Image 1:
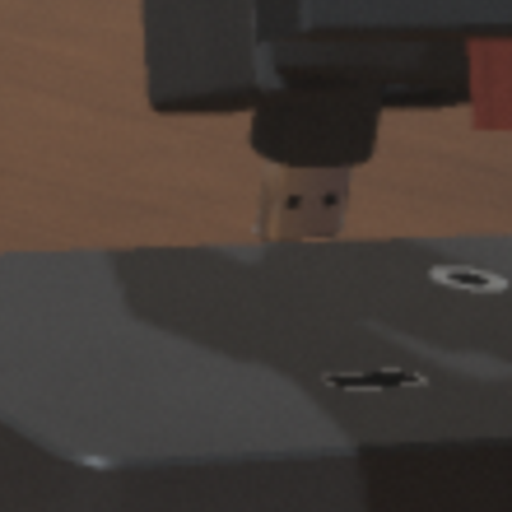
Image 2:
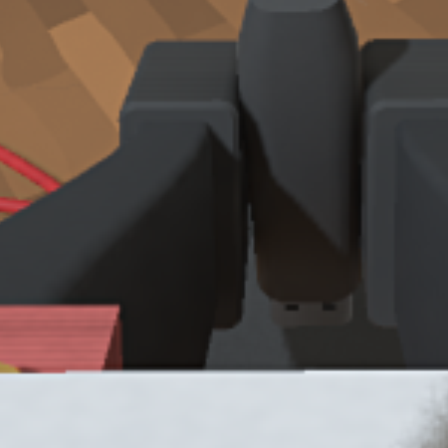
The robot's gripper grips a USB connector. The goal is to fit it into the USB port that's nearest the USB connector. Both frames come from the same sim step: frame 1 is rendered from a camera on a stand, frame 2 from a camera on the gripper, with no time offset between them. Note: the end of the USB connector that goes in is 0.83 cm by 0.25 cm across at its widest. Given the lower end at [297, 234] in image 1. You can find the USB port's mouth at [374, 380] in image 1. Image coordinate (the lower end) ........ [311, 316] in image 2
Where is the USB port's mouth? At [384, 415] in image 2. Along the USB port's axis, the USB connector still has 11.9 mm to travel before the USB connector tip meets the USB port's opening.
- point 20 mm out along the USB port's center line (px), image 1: [413, 149]
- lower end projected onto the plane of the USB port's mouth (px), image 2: [311, 386]
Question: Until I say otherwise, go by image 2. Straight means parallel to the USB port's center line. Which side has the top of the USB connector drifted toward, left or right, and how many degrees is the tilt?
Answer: Left, 1.6°
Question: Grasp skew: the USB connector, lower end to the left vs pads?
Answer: no
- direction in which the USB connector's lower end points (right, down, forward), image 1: [-0.11, 0.93, 0.36]
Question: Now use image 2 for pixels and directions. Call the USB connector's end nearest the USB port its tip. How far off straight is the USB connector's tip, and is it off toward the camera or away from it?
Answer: 1.7°, away from the camera
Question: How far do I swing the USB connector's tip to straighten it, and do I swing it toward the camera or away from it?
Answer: 1.7°, toward the camera
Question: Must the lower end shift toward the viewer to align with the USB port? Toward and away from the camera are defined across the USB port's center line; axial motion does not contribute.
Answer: yes
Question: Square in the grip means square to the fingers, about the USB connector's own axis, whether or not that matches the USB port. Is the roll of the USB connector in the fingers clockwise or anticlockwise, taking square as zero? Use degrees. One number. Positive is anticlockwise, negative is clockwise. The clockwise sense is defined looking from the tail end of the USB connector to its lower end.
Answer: 0.0
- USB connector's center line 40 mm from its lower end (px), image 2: [296, 21]
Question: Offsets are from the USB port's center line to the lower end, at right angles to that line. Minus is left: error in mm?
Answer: -7.9 mm
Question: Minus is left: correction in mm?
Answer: 7.9 mm
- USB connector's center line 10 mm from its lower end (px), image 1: [315, 118]
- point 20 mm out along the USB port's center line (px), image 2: [391, 293]
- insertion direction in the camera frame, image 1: [-0.13, 0.94, 0.32]
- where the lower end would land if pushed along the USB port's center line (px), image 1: [275, 370]
